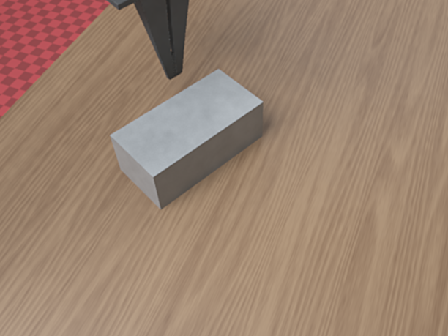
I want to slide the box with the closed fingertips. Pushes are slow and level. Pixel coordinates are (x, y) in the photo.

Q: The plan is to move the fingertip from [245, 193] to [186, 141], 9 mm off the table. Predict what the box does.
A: It slides along with almost no turn.
